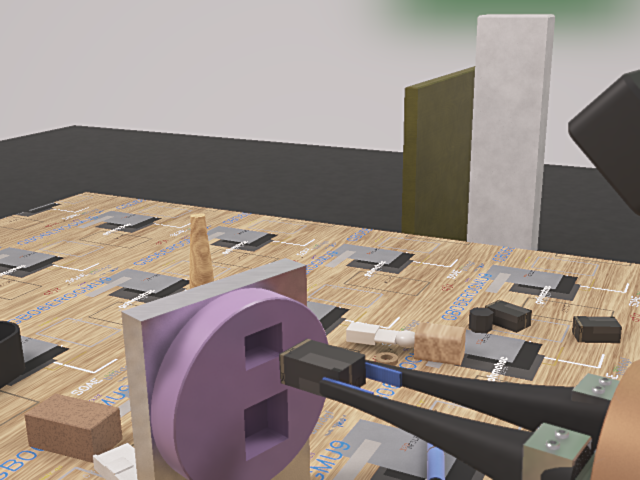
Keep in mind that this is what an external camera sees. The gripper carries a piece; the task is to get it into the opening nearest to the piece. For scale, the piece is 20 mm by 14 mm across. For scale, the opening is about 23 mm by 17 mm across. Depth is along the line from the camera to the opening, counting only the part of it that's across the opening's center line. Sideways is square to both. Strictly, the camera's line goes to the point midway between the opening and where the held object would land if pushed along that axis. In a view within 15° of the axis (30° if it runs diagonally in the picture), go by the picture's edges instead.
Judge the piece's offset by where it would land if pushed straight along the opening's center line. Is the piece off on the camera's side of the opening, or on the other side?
the other side

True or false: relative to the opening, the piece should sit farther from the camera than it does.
False

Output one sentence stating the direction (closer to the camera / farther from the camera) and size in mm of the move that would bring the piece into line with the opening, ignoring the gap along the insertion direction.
Move it 2.6 mm closer to the camera.

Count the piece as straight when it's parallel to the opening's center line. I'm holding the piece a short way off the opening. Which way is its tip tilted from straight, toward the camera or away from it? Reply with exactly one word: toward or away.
toward

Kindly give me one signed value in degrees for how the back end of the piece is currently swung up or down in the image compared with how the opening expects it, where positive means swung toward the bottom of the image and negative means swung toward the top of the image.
-6°

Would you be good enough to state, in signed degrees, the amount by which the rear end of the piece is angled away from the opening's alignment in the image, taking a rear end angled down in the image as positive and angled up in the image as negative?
-6°

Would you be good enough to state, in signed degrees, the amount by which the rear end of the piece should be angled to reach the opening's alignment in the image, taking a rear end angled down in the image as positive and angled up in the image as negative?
+6°
